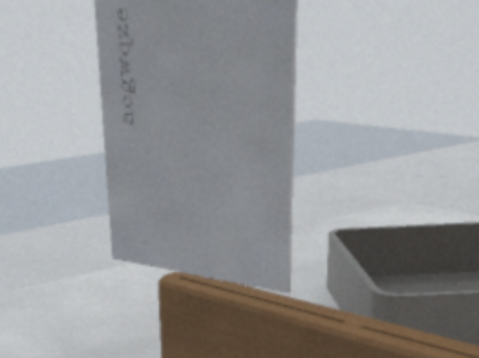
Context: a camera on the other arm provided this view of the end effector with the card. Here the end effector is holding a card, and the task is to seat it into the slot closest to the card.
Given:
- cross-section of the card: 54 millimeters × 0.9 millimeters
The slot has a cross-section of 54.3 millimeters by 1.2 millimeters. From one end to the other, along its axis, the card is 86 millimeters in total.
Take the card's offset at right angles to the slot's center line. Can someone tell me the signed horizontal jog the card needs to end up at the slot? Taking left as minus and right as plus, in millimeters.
+14 mm
